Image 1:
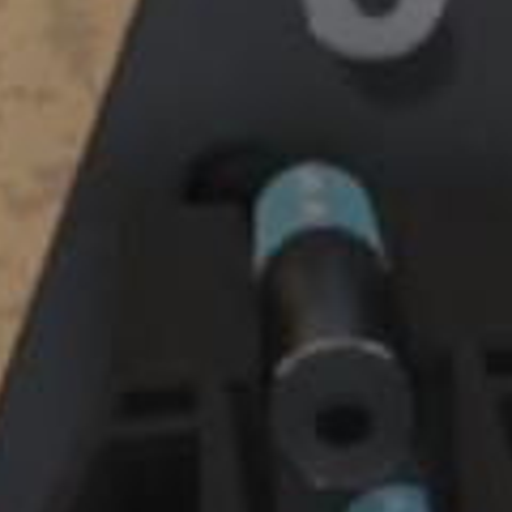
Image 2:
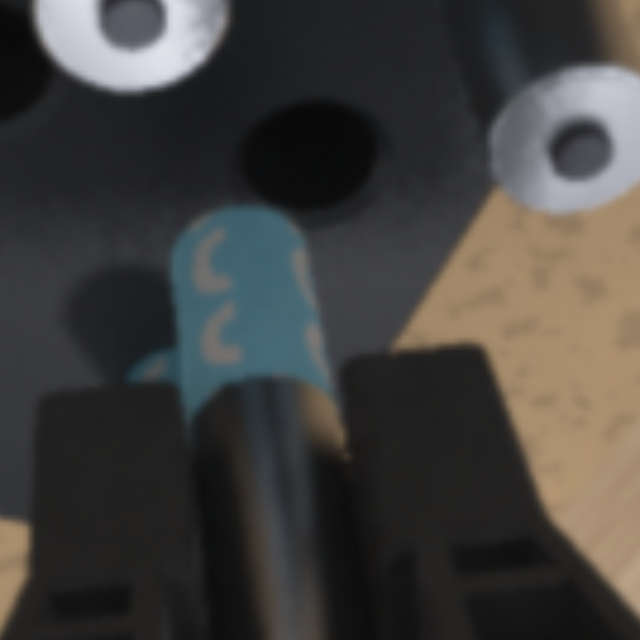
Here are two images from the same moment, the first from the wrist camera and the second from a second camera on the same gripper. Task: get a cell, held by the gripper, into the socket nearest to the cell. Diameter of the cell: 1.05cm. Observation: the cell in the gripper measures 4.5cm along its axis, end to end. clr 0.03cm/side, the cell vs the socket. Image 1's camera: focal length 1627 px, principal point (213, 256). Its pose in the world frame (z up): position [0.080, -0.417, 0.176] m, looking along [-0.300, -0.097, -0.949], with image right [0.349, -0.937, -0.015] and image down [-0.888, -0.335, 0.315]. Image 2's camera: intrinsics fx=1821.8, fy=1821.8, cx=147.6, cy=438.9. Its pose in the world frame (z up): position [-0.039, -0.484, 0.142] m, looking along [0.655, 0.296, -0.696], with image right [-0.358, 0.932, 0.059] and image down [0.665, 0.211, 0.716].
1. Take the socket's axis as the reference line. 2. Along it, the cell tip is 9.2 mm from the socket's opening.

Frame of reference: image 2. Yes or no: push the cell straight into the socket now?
No. Move the cell 7 mm to the right. Then slide it straight in.

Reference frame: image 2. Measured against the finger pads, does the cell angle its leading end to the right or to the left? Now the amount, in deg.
0°
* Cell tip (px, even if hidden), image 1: (313, 219)
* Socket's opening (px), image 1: (239, 205)
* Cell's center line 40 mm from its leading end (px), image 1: (338, 392)
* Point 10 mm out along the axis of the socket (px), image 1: (239, 236)
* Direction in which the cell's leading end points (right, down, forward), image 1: [0.01, -0.31, 0.95]
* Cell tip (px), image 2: (238, 256)
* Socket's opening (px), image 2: (311, 166)
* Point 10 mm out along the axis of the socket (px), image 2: (327, 246)
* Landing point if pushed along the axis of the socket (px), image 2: (228, 183)
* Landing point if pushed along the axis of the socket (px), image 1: (308, 191)
